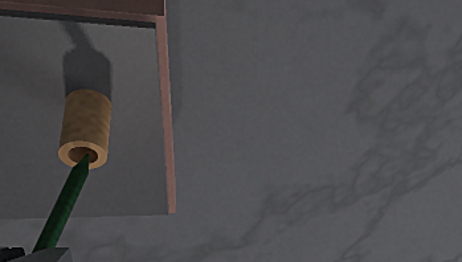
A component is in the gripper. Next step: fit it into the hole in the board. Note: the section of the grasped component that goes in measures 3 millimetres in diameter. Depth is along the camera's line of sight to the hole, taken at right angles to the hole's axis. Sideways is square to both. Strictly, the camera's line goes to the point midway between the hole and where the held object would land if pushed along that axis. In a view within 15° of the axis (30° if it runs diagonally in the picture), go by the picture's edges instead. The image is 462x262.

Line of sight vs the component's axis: 57°

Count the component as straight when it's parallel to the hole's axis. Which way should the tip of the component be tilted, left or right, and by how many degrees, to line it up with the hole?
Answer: Left, 13 degrees

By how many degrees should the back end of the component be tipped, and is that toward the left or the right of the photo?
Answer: 13°, toward the right.
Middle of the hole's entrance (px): (83, 155)
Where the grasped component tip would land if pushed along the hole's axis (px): (88, 153)

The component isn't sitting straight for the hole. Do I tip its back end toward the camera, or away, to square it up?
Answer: Toward

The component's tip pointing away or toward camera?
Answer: toward
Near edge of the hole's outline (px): (84, 146)
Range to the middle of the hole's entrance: 15.1 cm
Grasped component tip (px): (88, 154)

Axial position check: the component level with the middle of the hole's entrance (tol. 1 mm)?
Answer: Yes
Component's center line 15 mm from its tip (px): (59, 215)
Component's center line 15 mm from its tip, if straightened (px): (82, 212)

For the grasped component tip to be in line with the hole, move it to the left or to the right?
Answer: Left

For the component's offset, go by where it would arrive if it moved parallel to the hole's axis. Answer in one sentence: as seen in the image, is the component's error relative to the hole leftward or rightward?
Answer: Its error is rightward.
